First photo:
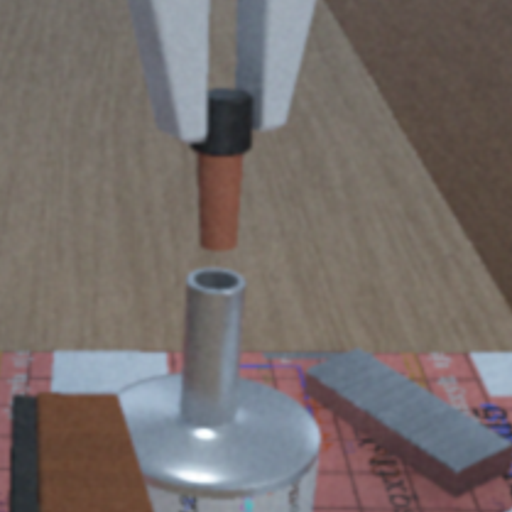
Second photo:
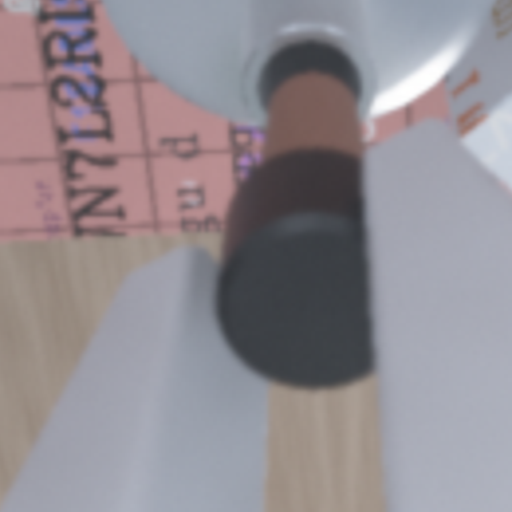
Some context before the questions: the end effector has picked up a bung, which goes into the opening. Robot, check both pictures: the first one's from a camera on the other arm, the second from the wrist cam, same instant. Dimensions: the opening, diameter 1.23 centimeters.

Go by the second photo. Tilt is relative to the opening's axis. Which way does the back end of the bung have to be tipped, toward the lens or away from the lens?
Away from the lens
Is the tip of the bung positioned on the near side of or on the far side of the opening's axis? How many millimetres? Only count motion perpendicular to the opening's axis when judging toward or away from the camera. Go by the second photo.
Near side, 1.5 mm
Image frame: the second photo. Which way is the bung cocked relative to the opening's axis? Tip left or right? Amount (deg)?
Right, 1 degree
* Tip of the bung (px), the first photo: [218, 245]
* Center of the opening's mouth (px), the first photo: [216, 279]
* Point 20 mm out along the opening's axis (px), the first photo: [220, 210]
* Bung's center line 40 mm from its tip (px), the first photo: [221, 97]
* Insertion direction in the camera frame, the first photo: [0.01, 0.92, 0.38]
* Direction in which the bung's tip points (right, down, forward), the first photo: [0.03, 0.96, 0.28]
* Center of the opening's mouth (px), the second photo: [309, 88]
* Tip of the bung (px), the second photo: [313, 115]
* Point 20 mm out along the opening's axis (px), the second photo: [315, 176]
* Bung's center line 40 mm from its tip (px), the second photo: [315, 304]
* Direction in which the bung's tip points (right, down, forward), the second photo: [-0.01, -0.33, 0.95]
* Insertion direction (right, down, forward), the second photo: [-0.03, -0.42, 0.91]
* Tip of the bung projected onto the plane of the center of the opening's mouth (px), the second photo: [310, 76]
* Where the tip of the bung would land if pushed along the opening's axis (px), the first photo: [216, 277]
